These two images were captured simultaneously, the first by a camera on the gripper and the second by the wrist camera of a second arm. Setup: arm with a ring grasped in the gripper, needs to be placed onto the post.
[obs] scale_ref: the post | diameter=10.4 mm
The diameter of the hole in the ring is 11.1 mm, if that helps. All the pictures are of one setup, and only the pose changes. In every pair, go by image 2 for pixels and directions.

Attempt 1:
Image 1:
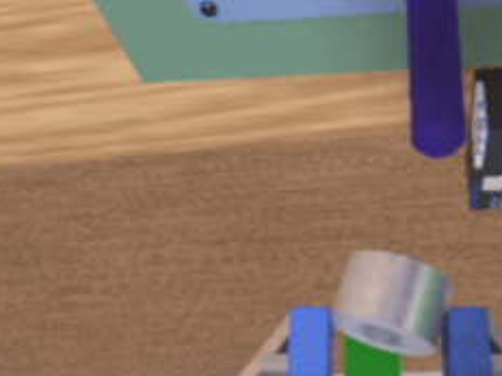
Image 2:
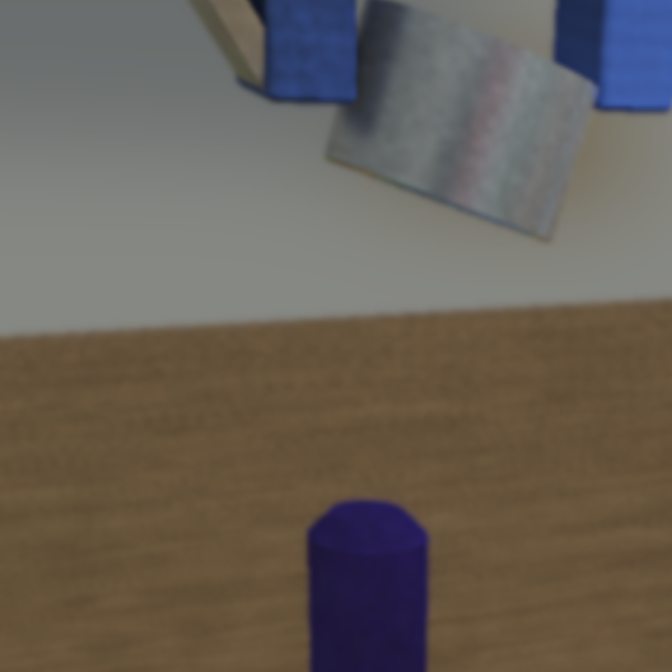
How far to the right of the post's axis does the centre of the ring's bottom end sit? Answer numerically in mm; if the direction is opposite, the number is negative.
5.7
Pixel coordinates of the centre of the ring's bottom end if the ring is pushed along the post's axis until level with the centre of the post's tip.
x=434, y=490

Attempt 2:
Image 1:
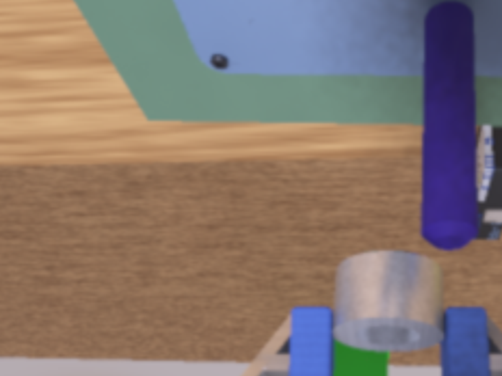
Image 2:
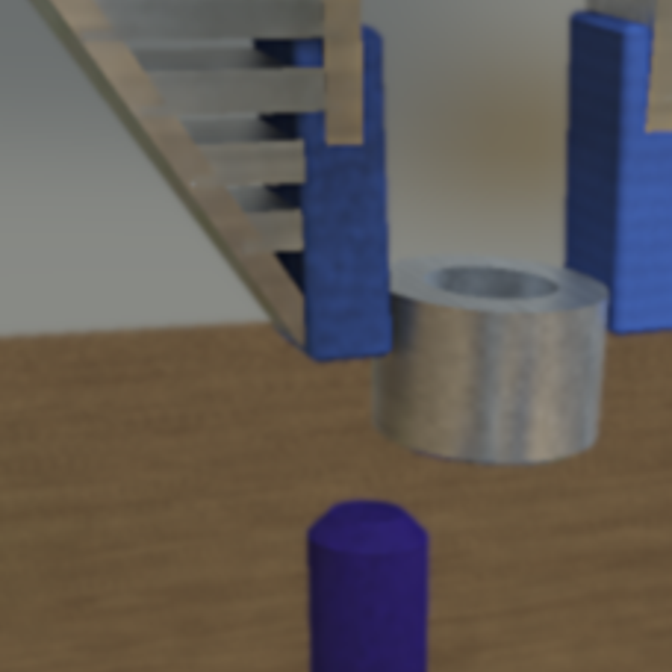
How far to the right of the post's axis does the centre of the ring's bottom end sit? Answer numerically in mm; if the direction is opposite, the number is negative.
9.8
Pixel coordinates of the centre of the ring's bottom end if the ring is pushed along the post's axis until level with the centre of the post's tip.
x=482, y=500

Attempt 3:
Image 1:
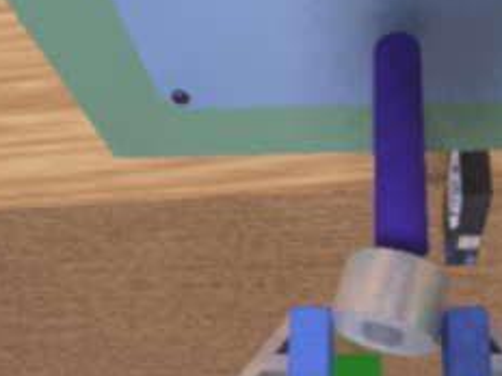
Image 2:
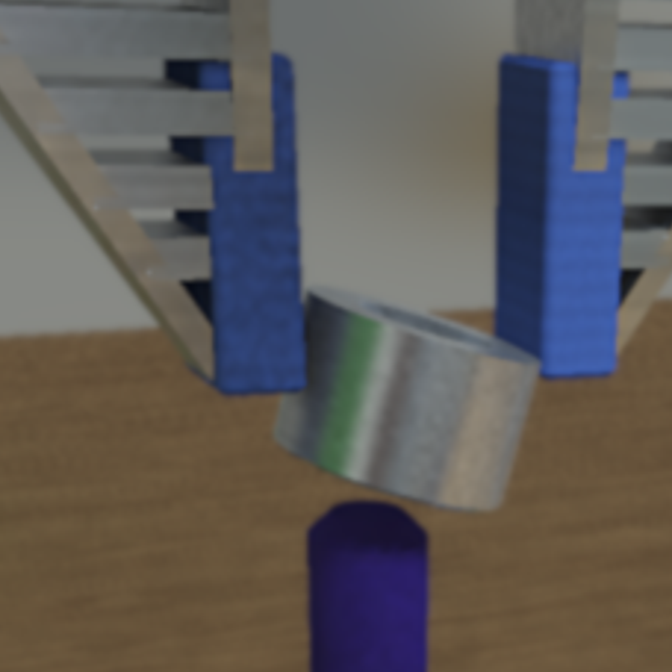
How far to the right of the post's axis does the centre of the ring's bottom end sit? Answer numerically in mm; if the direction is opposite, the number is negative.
1.7
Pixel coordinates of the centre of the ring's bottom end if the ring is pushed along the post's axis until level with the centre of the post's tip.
x=388, y=520

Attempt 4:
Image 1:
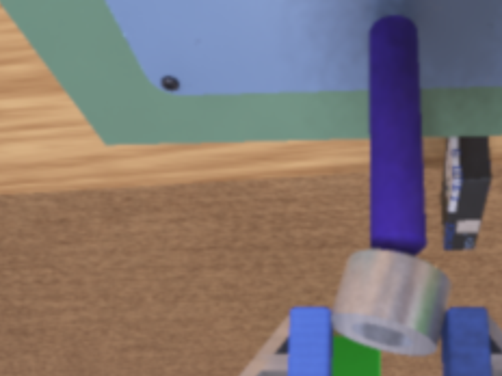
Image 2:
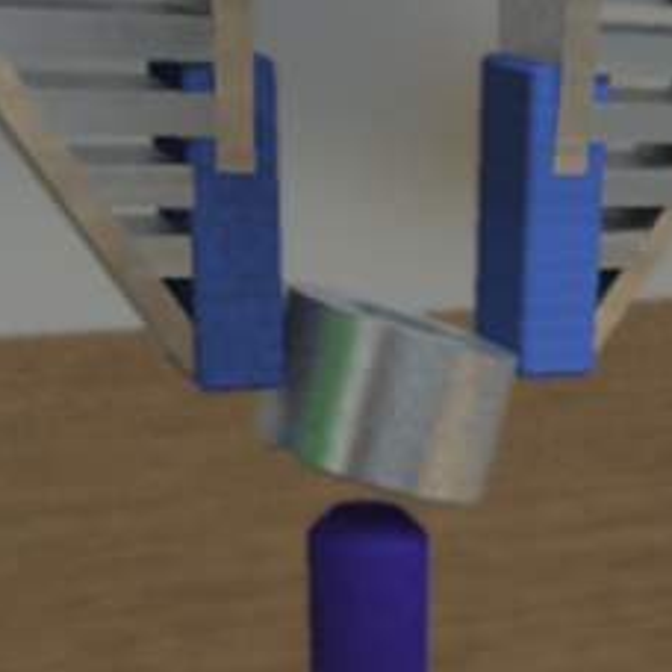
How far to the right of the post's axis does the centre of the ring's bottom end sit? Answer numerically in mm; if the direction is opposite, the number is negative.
0.0
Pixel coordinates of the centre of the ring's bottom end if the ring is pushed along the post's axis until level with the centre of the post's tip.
x=368, y=511

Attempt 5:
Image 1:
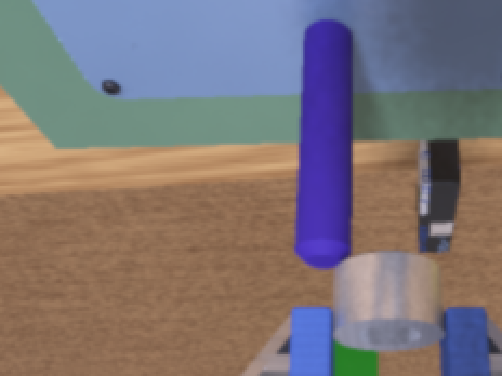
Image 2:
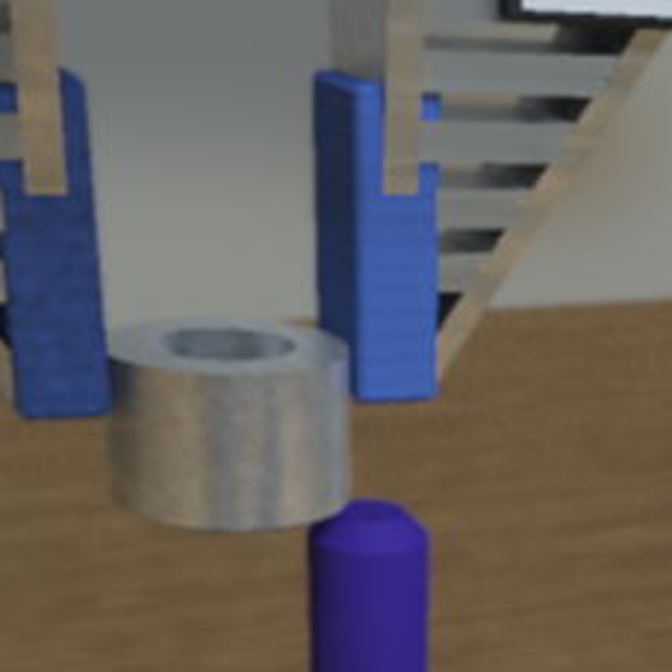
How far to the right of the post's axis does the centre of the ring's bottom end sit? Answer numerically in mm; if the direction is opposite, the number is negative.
-11.2
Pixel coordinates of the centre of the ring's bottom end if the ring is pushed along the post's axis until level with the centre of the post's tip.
x=232, y=519

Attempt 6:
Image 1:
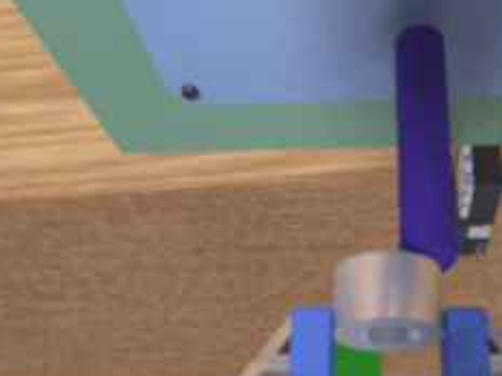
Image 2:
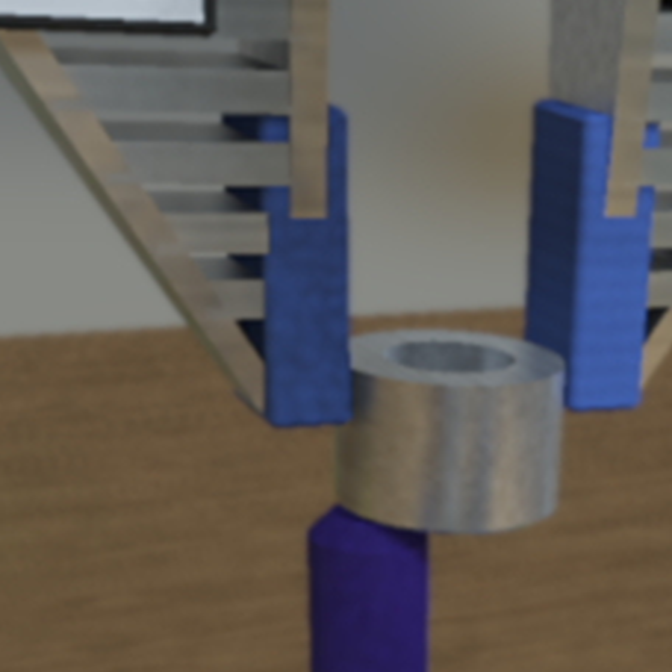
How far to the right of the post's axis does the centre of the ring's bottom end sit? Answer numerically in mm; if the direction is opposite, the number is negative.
6.7
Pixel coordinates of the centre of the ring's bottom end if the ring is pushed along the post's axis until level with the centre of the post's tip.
x=446, y=501
